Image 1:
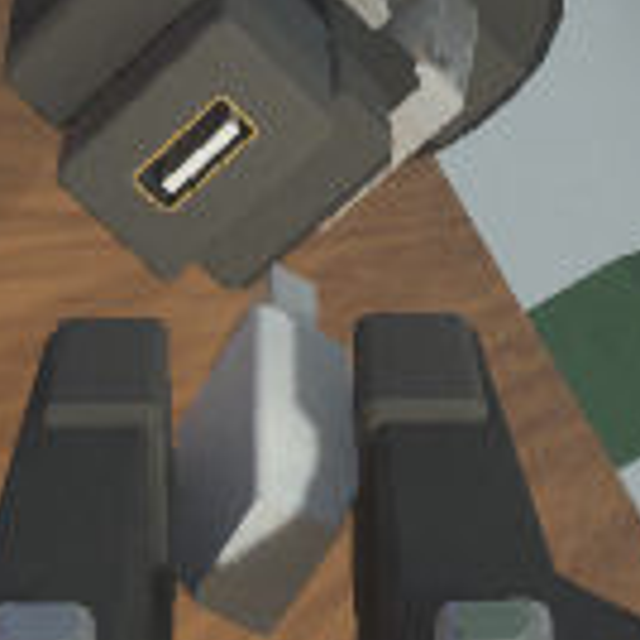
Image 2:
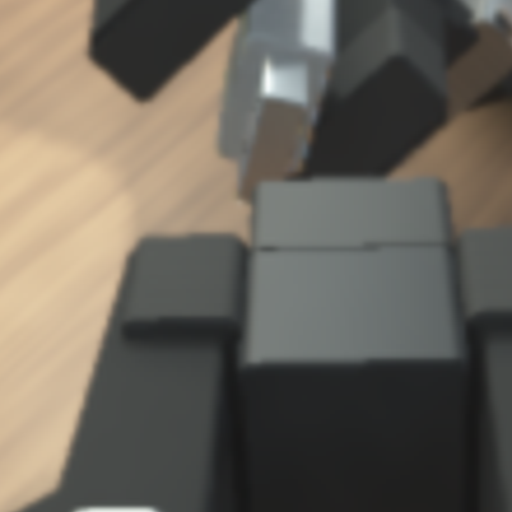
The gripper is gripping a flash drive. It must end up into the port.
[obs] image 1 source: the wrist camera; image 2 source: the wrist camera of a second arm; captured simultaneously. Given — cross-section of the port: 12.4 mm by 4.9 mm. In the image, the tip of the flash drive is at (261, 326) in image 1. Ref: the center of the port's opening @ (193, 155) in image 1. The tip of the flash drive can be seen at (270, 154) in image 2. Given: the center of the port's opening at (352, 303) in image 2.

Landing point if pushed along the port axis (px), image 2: (262, 289)
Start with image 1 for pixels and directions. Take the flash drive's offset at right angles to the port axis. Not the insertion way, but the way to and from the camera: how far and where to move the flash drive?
4 mm closer to the camera
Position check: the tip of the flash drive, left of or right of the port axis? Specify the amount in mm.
Right, 7 mm
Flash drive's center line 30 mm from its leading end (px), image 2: (276, 44)
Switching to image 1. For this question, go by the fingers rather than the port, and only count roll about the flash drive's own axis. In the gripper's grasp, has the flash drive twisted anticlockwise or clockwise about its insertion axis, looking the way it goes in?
Clockwise
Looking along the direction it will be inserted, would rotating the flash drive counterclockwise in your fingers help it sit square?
Yes
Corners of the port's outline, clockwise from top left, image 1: (133, 179), (221, 97), (255, 130), (167, 211)
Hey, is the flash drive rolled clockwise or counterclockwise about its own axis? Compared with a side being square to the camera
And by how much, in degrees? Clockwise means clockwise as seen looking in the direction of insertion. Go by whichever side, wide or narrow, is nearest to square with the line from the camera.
Clockwise, 30°
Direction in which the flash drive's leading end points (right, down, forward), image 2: [0.00, 0.50, -0.87]
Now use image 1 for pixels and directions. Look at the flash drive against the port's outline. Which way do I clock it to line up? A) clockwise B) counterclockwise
A
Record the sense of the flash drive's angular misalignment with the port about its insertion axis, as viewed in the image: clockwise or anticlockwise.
anticlockwise
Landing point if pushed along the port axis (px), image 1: (259, 197)
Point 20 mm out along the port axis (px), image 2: (350, 205)
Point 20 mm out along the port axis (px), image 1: (189, 237)
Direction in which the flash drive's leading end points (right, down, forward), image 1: [0.03, -0.49, 0.87]
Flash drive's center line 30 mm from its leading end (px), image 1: (263, 500)
